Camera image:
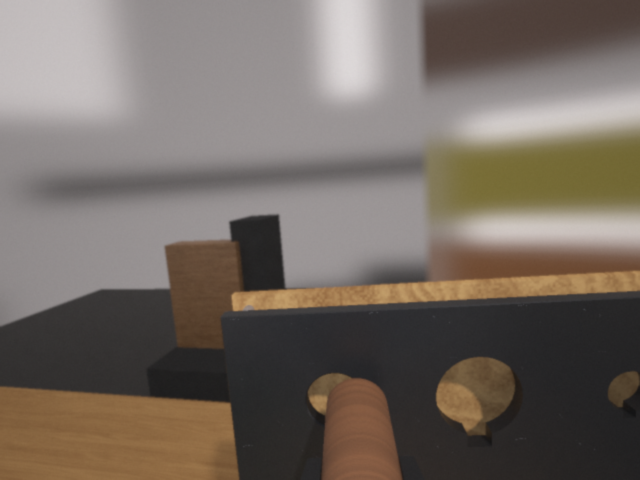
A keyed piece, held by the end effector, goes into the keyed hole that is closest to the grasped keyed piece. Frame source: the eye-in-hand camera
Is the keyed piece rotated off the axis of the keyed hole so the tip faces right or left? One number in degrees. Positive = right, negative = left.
0
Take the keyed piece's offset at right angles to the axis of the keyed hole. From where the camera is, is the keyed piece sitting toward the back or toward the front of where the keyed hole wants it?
front
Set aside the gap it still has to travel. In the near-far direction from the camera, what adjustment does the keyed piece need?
Move it farther from the camera.
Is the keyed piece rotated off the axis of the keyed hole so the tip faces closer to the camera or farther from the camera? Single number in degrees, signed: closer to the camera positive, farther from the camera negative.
0
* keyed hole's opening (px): (335, 401)
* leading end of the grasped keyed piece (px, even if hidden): (356, 404)
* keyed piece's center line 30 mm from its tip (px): (360, 462)
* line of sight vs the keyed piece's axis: 32°
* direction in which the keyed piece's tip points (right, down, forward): [0.06, -0.16, 0.99]
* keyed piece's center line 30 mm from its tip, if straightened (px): (360, 462)
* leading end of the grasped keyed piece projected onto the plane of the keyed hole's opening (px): (355, 391)
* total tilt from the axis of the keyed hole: 0°
